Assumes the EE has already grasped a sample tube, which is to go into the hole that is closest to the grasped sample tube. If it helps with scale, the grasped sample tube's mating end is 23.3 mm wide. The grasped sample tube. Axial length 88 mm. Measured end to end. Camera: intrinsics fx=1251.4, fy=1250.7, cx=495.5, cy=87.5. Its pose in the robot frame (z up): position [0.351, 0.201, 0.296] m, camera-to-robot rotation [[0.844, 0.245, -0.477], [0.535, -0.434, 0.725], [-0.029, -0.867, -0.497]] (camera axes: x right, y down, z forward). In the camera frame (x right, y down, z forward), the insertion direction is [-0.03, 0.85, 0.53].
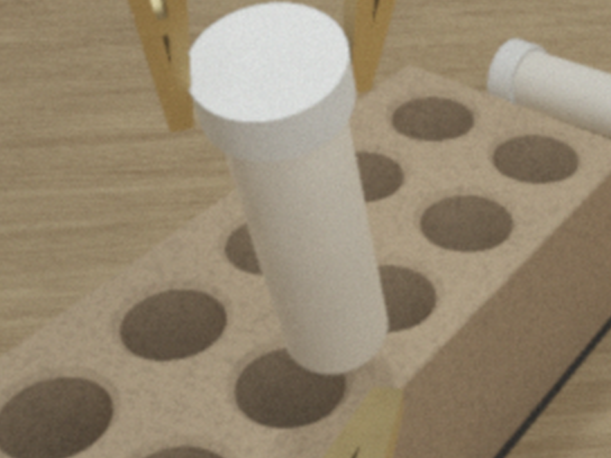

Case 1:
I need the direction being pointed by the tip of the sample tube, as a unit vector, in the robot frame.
[-0.15, 0.27, -0.95]
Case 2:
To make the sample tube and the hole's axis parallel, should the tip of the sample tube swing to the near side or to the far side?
Near side
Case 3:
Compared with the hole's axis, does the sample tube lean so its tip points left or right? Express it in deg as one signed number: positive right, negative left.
7
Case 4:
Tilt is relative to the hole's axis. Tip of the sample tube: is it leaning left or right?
Right.
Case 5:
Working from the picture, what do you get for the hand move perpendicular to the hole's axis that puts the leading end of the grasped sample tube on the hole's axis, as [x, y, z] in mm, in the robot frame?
[-6.6, -9.1, 0.5]
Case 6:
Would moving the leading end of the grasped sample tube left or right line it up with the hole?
Left
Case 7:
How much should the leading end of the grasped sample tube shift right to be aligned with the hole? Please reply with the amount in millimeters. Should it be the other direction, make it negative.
-11
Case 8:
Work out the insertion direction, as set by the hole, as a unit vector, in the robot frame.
[-0.08, 0.00, -1.00]
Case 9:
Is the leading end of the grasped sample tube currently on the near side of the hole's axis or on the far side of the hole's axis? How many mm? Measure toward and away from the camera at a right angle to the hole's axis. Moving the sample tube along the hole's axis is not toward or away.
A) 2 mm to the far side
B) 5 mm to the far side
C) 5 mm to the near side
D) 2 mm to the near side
A
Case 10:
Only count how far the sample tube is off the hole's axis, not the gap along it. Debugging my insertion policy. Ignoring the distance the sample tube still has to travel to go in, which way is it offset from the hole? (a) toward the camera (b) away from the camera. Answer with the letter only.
b
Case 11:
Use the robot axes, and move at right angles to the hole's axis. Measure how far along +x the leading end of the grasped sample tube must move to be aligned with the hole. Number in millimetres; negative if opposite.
-7
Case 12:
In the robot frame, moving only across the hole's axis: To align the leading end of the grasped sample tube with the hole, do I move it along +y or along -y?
-y
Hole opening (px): (290,381)
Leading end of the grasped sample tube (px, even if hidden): (336,329)
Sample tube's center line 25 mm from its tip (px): (320,266)
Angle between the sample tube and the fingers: 11°
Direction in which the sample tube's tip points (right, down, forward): [0.04, 0.67, 0.74]
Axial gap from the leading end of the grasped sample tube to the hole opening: 12 mm
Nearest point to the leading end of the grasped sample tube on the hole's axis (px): (287,341)
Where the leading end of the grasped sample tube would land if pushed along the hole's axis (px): (338,369)
